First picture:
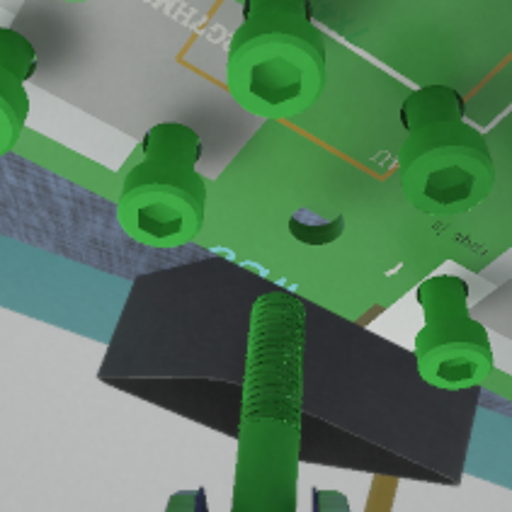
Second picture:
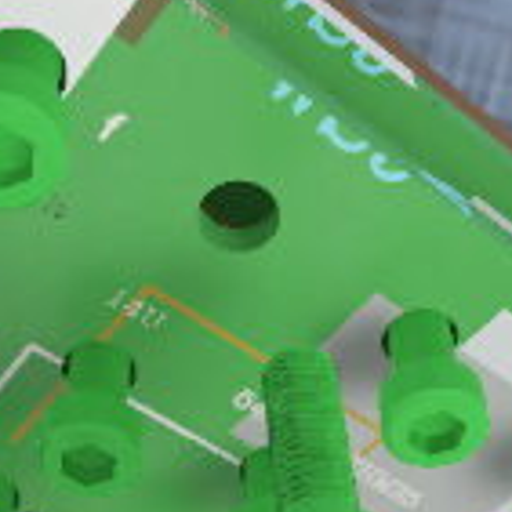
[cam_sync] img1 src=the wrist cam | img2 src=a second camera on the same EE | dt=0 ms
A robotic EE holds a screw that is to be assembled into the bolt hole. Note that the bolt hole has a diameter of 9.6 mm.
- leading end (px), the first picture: (278,309)
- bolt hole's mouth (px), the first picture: (316,225)
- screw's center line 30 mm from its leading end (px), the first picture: (264,496)
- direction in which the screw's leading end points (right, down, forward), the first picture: [0.09, -0.66, 0.75]
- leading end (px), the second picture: (298,373)
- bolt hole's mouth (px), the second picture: (238,217)
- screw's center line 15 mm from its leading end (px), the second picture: (312,474)
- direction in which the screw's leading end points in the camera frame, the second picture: [-0.05, -0.71, 0.70]
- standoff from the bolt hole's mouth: 22.8 mm
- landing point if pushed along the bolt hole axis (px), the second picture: (291,249)
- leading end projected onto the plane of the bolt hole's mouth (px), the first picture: (279,207)
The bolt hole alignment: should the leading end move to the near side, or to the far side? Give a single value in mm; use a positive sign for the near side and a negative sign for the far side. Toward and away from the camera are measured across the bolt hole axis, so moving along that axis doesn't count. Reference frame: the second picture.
4.6
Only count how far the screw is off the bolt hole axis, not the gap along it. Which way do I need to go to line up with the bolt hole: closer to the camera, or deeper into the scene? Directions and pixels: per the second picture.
Closer to the camera.
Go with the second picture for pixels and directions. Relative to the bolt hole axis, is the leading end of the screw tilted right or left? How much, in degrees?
left, 3°
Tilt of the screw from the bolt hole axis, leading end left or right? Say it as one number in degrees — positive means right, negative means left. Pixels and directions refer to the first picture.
3
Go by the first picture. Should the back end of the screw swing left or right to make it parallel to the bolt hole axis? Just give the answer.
right
